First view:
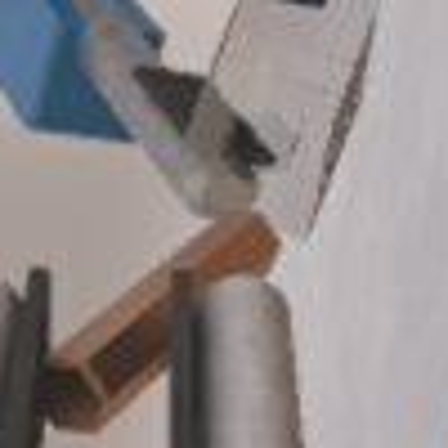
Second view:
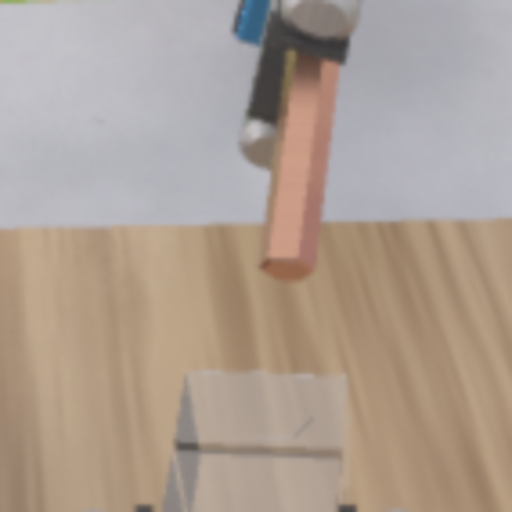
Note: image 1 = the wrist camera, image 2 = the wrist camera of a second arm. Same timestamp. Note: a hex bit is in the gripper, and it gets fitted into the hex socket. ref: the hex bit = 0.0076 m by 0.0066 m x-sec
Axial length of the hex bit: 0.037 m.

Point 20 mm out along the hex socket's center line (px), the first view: (238, 223)

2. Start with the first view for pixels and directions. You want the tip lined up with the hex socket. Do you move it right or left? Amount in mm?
1.5 mm left

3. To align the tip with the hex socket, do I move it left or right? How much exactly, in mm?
1.5 mm left
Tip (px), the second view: (286, 271)
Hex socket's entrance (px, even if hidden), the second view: (271, 415)
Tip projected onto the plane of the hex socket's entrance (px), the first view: (275, 149)
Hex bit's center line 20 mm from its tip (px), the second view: (303, 137)
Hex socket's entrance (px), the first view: (261, 148)
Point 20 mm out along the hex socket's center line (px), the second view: (286, 286)
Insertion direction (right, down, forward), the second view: [-0.08, 0.75, -0.65]

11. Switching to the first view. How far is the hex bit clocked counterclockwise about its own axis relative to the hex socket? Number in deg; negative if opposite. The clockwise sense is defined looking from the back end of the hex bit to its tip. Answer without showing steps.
-3
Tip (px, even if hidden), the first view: (249, 240)

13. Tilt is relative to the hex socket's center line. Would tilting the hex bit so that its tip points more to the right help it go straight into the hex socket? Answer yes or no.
no

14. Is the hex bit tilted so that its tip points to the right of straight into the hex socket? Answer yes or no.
yes
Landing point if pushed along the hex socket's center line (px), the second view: (268, 422)
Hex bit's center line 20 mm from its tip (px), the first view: (160, 318)
